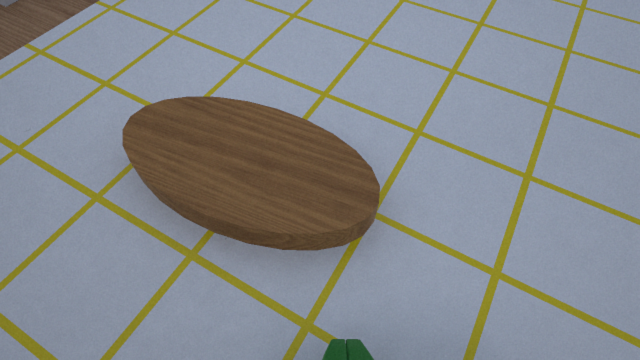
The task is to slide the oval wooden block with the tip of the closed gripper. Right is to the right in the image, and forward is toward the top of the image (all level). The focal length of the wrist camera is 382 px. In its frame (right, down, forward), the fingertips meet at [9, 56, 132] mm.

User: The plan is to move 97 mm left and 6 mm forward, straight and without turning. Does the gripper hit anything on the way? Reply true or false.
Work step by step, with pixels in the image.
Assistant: Path of the gripper's tip: [345, 343] to [70, 324]
Height above the table: 11 mm to 11 mm
Nothing is in the way.
Answer: false
